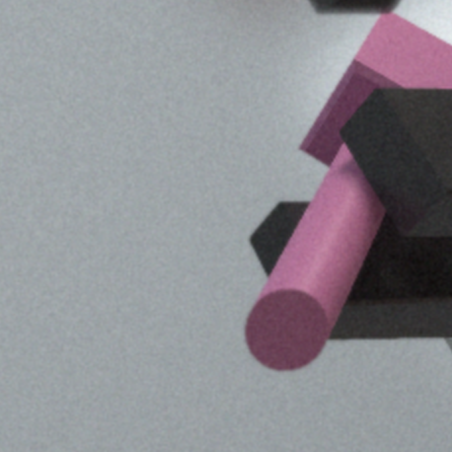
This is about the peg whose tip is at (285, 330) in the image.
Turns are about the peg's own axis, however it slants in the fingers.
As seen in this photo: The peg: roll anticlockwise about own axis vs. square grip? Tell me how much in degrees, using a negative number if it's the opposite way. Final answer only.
6
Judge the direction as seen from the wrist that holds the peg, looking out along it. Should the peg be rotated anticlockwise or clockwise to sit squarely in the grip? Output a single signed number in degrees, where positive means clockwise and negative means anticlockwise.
-6
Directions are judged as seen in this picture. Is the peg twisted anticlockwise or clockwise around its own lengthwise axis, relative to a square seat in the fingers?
anticlockwise
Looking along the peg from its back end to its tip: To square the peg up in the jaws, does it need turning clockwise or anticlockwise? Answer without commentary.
anticlockwise
